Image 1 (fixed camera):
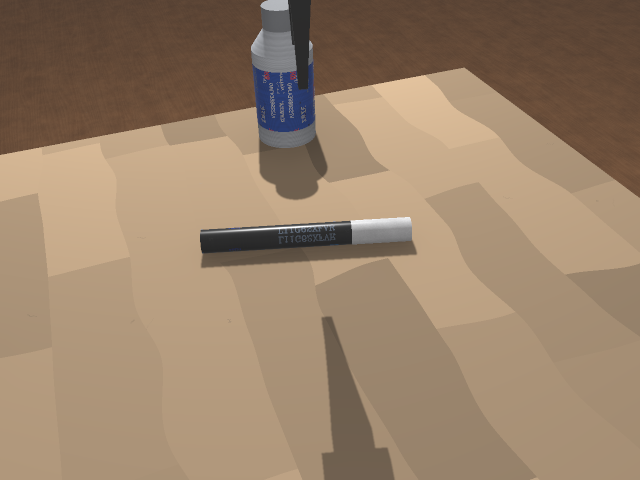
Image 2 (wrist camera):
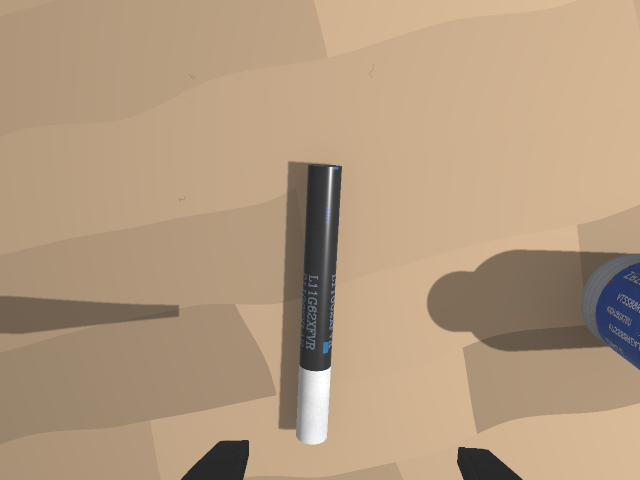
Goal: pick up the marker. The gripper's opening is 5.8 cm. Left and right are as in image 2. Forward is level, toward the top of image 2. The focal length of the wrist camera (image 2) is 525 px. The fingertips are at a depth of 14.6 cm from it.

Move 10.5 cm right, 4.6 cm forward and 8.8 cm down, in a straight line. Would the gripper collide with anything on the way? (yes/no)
no
